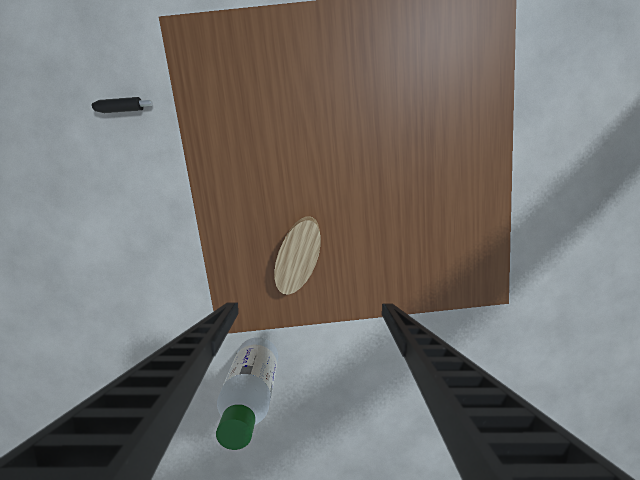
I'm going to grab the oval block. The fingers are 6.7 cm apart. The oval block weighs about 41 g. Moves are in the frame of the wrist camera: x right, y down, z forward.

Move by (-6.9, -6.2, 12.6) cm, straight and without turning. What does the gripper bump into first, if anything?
Nothing
